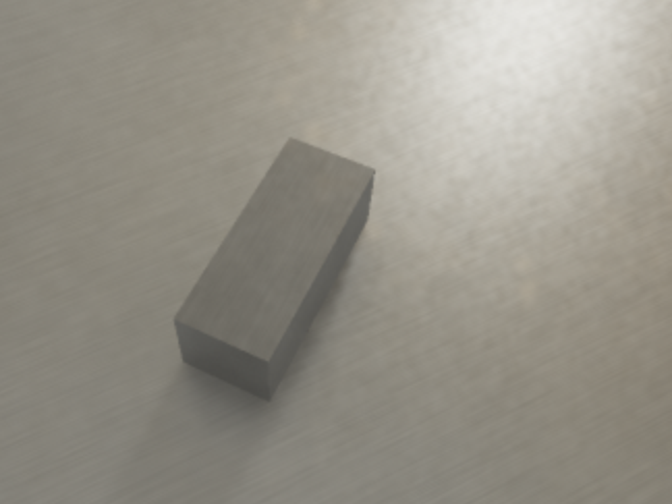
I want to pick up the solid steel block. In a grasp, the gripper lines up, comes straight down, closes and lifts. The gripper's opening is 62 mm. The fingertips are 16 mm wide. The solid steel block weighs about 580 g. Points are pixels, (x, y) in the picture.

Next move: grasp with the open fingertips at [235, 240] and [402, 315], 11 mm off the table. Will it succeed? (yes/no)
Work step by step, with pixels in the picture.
Way in: clear.
The fingers overlap it by 18 mm from their tips.
Width at the pads: 31 mm
Once gripped, the pads press on it head-on.
Weight: about 580 g
Center of mass: [279, 264], 4 mm horizontally from the middle of where it's gripped
The pads can hold that.
Answer: yes
